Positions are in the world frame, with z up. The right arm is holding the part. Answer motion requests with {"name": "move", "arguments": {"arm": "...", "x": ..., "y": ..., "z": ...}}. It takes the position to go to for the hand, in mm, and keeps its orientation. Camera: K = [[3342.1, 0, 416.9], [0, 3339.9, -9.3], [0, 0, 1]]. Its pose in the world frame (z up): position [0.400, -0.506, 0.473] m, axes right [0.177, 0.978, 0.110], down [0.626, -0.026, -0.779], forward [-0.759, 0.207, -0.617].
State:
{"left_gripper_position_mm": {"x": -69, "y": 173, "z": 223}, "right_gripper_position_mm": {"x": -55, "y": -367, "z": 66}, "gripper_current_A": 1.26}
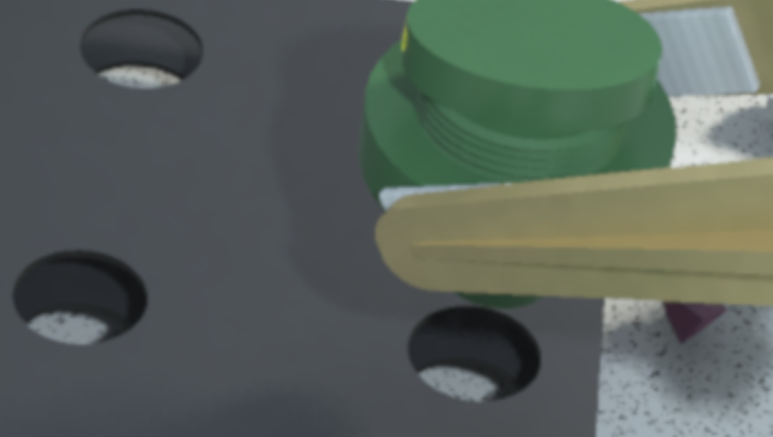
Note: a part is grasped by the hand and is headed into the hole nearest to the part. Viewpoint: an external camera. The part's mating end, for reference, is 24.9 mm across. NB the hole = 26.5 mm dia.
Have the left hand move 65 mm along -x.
{"name": "move", "arguments": {"arm": "left", "x": -134, "y": 173, "z": 223}}
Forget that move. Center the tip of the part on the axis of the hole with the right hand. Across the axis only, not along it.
{"name": "move", "arguments": {"arm": "right", "x": -55, "y": -369, "z": 66}}
